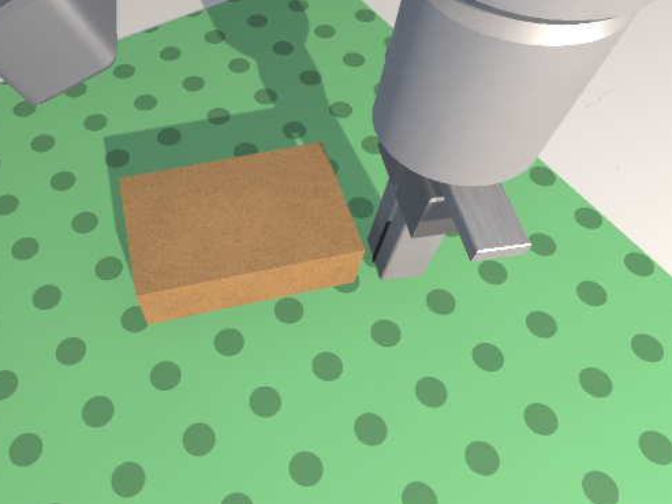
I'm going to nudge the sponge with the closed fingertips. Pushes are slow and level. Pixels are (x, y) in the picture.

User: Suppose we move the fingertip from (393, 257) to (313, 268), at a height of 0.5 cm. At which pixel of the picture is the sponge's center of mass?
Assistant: (237, 230)

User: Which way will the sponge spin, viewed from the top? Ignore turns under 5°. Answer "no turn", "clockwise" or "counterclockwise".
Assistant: clockwise
